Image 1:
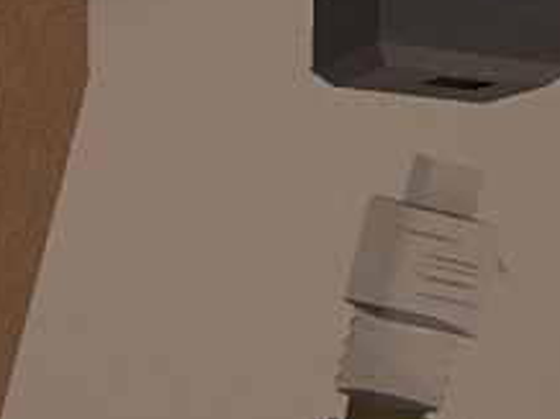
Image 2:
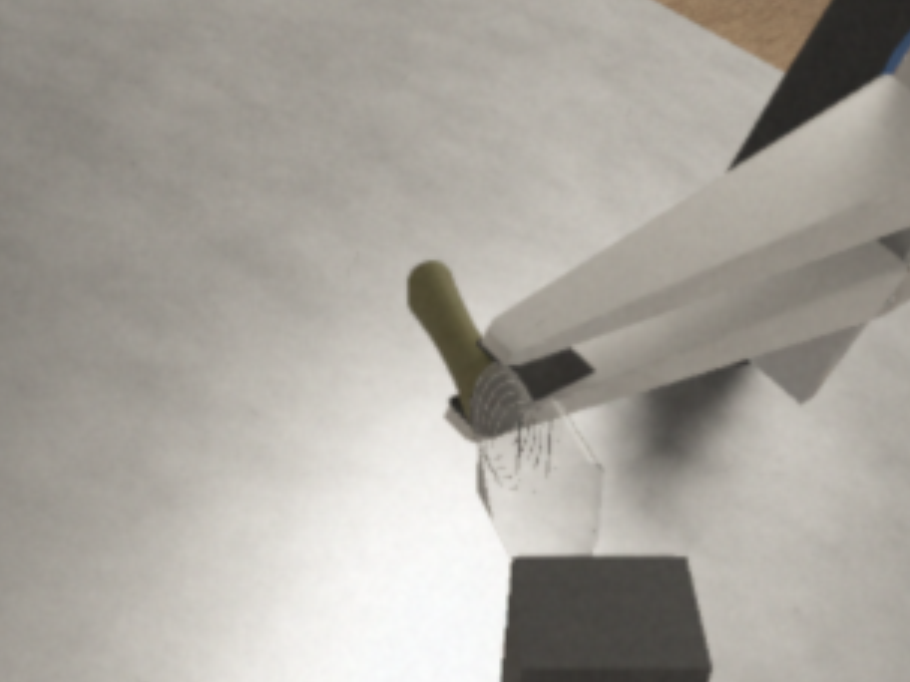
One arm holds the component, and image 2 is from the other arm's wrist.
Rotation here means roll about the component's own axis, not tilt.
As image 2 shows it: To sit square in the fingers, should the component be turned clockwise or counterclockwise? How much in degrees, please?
clockwise, 17°

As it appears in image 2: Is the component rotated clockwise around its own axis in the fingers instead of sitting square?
no

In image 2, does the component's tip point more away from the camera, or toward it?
toward

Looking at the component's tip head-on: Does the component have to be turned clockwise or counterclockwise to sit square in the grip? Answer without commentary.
clockwise
